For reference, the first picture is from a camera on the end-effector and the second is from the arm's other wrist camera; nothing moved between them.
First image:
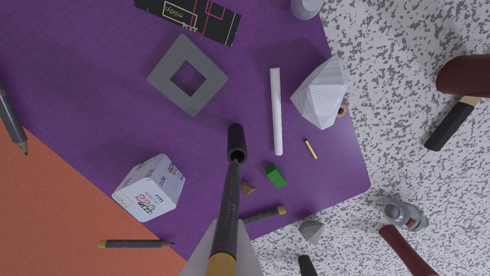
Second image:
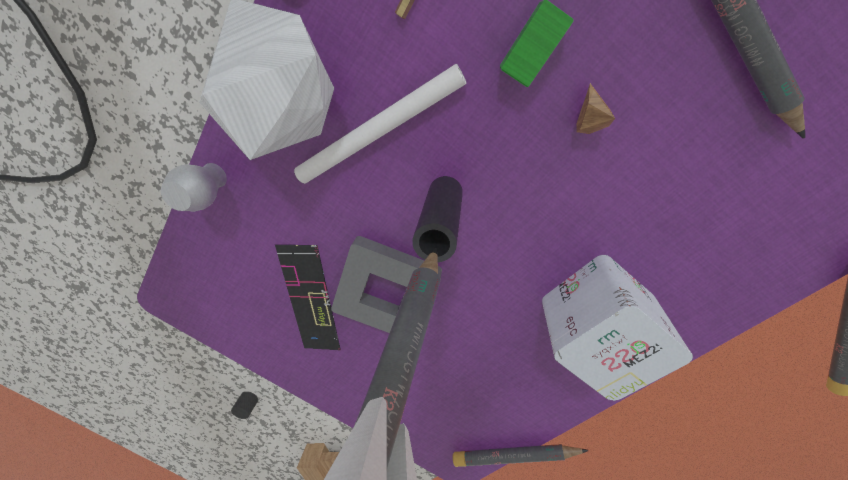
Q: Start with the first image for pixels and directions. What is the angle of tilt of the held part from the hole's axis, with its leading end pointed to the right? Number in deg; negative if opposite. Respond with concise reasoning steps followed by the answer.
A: Leading end at (235, 158)
50 mm back along its center line: (231, 190)
If it were straight, that would be at (237, 198)
The difference has a component of 5.5 px to the left
At about 1.5 px/mm, that's 5.5 / 1.5 = 3.7 mm
Its rear end leans asin(3.7 / 50) = 4° that way, so its leading end points to the right
Answer: 4

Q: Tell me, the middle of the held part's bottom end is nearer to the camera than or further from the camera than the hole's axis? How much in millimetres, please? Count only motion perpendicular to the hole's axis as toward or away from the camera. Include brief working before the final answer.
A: The first image: leading end at (235, 158), hole at (237, 156)
The second image: leading end at (435, 249), hole at (434, 243)
Let g be the gap along the axis, d the offset away from the first image's camera, and s the offset to the right in the first image
s ≈ -1.5 mm
In the first image it looks 1.4 mm out along the axis: 0.53 g + 0.85 d + 0.01 s = 1.4
In the second image it looks 2.1 mm out along the axis: 0.5 g - 0.51 d - 0.7 s = 2.1
Solving: g = 2.3 mm, d = 0.2 mm
Answer: 0.2 mm further

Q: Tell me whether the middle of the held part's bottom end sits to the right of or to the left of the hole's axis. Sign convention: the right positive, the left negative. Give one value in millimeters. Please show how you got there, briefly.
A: Leading end at (235, 158), hole at (237, 156)
Gap along the axis ≈ 2.4 mm
Pushed straight in, it lands at (235, 157)
Its miss has a component of 1.6 px to the left
Scale that way ≈ 1.08 px/mm
Offset = 1.6 / 1.08 = 1.5 mm
Answer: -1.5

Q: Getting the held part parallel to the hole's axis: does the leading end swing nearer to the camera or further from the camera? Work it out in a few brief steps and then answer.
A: If it were straight, the held part would be seen about 33° from end-on
It's seen about 25° from end-on
Its rear end leans 33 - 25 = 8° nearer to the camera, so its leading end points further from the camera
Answer: Nearer
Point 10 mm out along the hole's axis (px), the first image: (237, 162)
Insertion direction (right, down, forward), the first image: [-0.07, -0.43, 0.90]
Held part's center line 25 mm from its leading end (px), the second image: (422, 289)
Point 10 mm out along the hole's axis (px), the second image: (431, 255)
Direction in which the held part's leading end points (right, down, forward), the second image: [0.22, -0.58, 0.78]
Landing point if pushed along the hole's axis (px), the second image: (436, 246)

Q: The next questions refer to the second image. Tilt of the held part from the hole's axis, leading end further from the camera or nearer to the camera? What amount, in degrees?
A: 8° nearer

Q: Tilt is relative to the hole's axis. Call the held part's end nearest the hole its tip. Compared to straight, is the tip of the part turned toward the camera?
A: Yes
